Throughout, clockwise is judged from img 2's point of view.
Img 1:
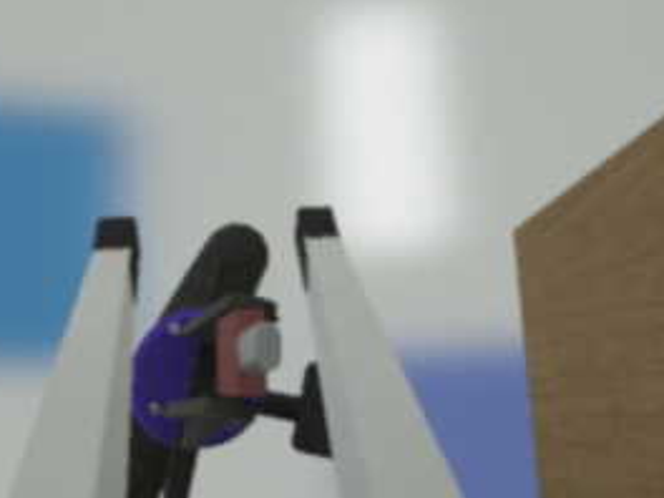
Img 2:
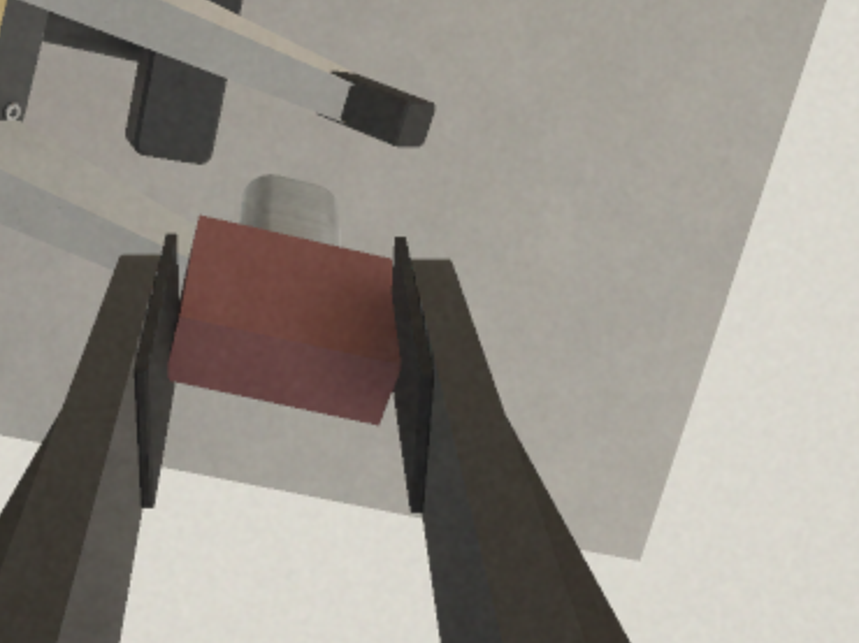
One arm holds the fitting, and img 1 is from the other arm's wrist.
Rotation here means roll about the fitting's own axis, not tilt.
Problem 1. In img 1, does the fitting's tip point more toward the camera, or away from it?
Toward

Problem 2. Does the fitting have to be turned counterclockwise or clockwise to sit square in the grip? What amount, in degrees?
13° counterclockwise

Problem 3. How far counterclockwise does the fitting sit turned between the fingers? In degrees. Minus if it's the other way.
-13
